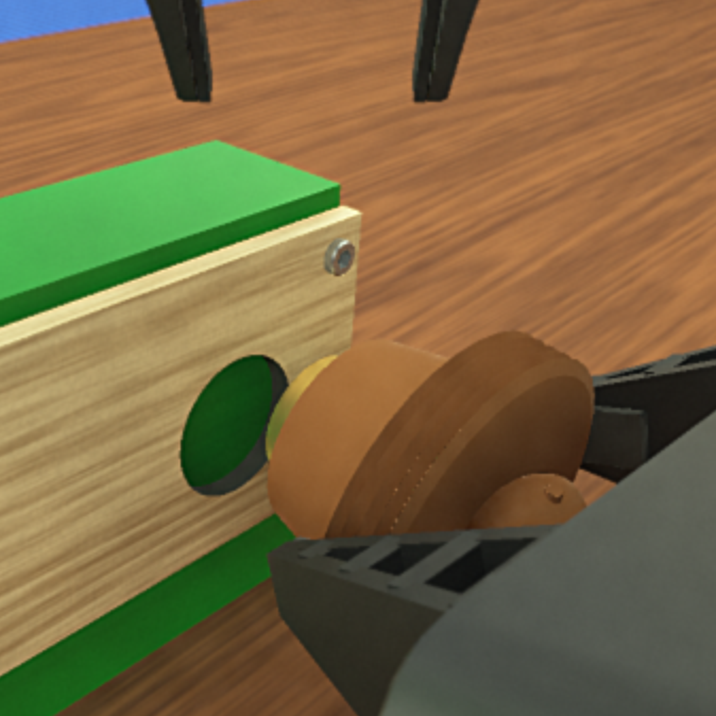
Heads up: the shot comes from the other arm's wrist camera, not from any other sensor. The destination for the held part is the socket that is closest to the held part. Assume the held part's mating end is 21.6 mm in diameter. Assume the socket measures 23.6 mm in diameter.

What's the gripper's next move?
Swing the held part's rear end 5 deg toward the top of the picture and 3 deg nearer to the camera, pivoting on its tip. Shift the held part 0.7 cm toward the bottom of the picture and 0.9 cm nearer to the camera. Then push it straight in.

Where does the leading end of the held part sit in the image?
(312, 414)

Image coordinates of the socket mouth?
(237, 427)

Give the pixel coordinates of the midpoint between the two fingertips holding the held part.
(426, 490)

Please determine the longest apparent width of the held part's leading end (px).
129 px

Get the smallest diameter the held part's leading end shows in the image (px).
67 px

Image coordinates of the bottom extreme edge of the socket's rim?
(201, 494)

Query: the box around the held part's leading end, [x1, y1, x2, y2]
[265, 355, 355, 470]

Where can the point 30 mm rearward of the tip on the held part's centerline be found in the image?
(460, 511)

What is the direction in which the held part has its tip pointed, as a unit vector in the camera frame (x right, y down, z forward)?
[-0.72, -0.50, 0.48]

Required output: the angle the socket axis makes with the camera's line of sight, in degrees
53 deg

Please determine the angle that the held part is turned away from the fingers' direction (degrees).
24 deg

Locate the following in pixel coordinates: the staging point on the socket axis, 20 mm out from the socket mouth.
(335, 480)

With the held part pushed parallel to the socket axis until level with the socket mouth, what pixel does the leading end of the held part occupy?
(290, 402)
